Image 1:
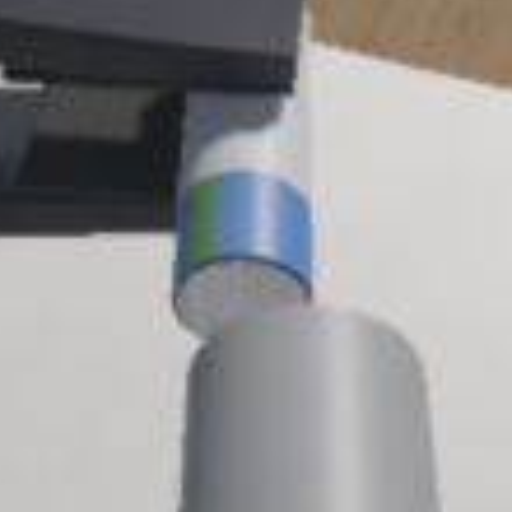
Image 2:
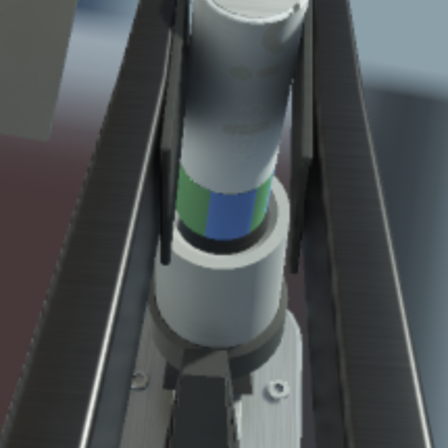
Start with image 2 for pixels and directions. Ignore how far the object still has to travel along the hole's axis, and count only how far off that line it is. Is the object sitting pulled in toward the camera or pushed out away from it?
Pulled in toward the camera, 6.2 mm.
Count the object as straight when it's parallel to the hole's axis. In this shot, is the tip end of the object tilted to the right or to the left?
It's tilted to the left.
